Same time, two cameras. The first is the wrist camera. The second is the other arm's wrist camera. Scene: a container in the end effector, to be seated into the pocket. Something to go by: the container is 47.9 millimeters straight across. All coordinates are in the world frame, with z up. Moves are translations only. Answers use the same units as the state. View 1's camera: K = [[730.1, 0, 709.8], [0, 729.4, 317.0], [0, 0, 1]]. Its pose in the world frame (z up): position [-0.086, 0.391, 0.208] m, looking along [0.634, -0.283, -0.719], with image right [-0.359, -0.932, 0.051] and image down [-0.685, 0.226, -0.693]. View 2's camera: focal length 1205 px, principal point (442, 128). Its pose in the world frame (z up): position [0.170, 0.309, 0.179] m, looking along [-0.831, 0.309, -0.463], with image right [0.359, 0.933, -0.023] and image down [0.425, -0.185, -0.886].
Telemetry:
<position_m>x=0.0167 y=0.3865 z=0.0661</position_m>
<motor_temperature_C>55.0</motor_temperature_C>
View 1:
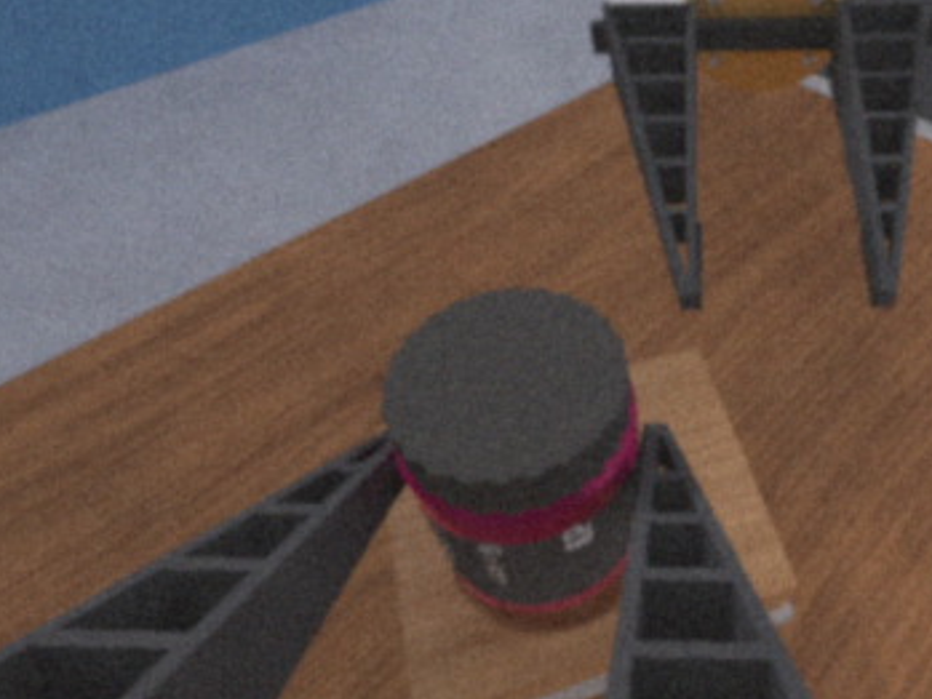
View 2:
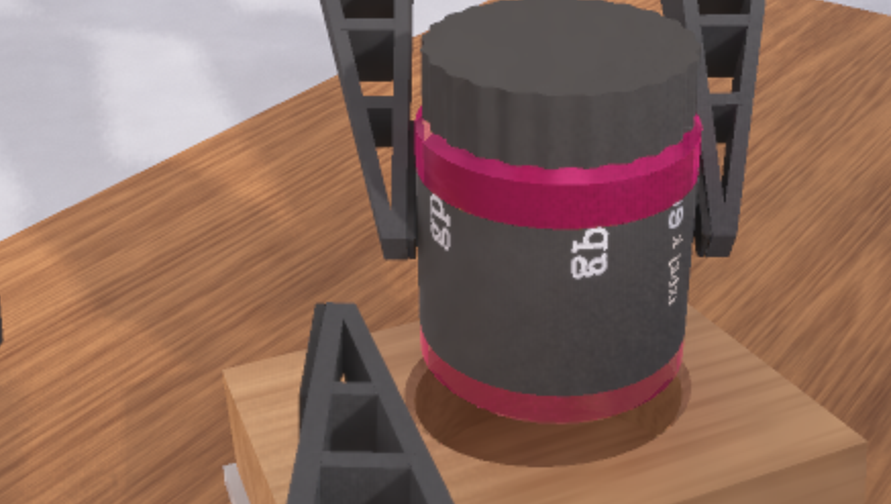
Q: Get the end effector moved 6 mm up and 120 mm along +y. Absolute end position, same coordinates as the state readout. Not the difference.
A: x=0.0167 y=0.5065 z=0.0721
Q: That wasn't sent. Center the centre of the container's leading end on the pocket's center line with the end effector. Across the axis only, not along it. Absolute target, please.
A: x=0.0169 y=0.3852 z=0.0661
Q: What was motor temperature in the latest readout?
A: 55.0 C
